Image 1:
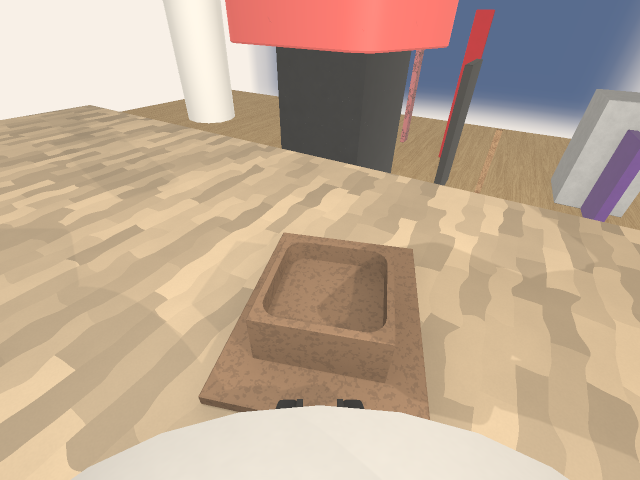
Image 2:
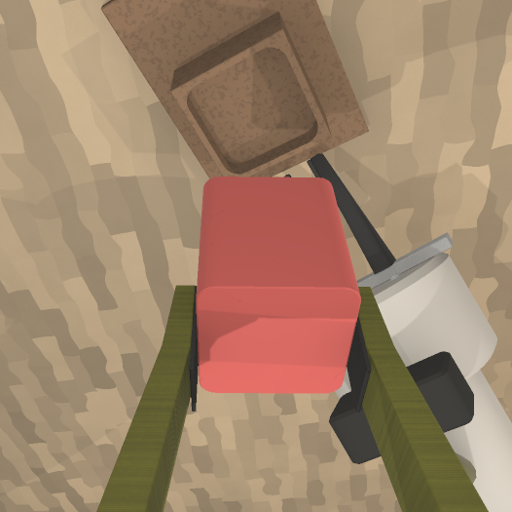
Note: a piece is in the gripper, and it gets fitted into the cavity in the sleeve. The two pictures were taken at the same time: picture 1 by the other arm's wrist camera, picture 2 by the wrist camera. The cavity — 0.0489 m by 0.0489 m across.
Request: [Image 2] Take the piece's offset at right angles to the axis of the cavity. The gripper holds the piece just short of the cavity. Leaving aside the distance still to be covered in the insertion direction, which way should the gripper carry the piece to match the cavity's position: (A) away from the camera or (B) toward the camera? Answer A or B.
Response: B
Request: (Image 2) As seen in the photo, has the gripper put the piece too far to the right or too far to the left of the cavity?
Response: It has put it too far to the right.
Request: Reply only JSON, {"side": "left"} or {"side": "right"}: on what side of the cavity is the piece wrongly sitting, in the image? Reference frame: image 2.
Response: {"side": "right"}
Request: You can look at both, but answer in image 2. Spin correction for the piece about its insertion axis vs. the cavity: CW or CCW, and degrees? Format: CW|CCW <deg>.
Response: CCW 29
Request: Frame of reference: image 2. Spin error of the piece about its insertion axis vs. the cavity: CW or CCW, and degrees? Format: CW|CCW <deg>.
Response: CW 29
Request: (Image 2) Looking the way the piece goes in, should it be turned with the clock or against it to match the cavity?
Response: Against it
